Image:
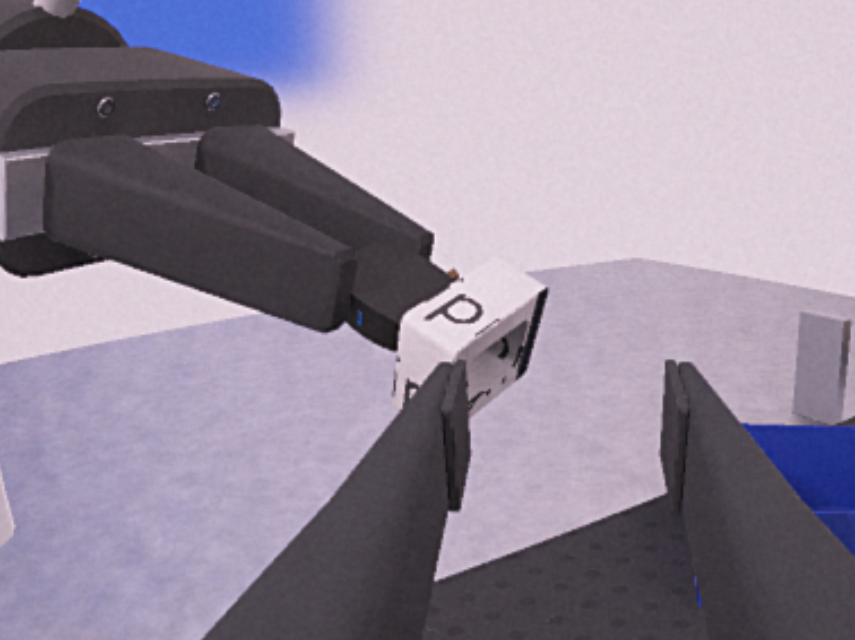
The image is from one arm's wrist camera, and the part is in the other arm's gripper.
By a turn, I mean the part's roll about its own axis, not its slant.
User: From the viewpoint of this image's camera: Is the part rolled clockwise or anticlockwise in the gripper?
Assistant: anticlockwise
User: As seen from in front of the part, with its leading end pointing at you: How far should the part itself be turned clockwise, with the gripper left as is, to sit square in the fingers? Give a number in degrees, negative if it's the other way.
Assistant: 17
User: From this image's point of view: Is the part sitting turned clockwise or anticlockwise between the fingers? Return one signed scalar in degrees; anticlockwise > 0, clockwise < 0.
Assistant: 17
